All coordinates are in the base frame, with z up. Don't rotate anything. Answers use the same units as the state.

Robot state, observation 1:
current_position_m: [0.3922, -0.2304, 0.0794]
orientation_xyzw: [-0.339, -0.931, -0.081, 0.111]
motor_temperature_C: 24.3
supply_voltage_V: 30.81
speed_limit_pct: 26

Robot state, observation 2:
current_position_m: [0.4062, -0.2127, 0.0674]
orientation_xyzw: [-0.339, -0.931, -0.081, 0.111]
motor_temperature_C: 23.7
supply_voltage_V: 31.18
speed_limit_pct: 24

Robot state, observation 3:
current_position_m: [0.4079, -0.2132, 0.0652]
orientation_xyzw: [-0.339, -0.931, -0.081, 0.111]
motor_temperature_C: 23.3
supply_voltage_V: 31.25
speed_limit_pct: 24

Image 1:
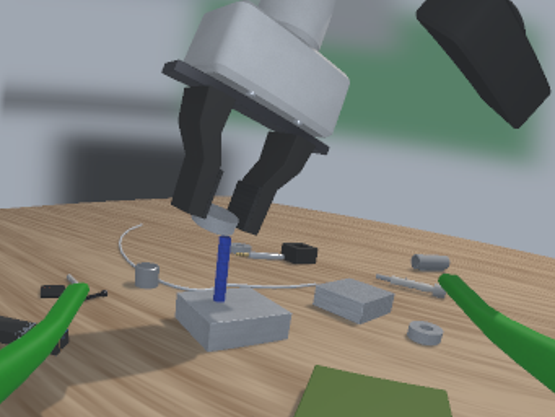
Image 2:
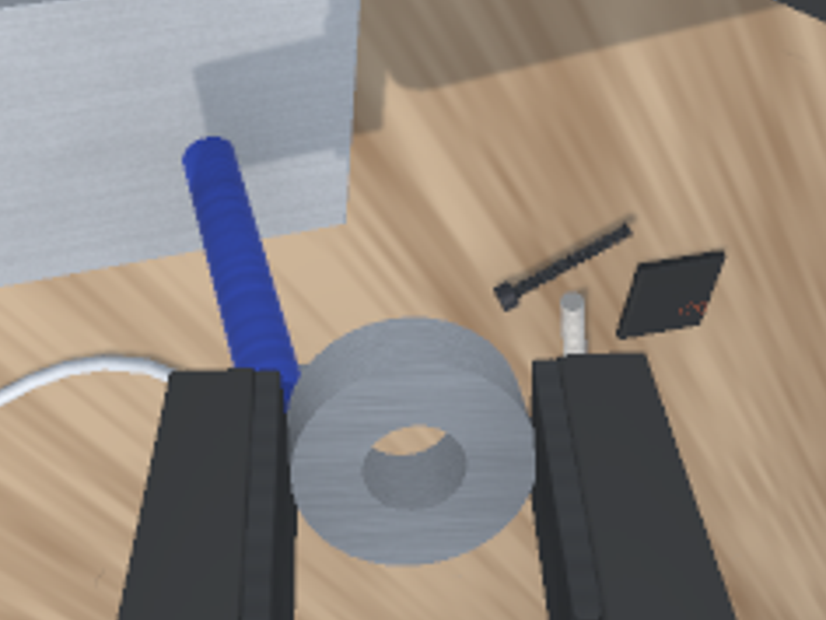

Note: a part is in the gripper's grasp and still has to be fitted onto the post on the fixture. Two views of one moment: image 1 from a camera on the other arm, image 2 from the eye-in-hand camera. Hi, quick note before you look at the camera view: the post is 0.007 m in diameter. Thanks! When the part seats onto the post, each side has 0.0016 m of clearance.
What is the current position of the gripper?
[0.4079, -0.2132, 0.0652]
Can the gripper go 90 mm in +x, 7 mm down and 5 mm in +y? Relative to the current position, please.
[0.0900, 0.0050, -0.0070]
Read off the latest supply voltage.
31.25 V
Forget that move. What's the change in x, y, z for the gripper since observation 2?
[0.0017, -0.0005, -0.0022]
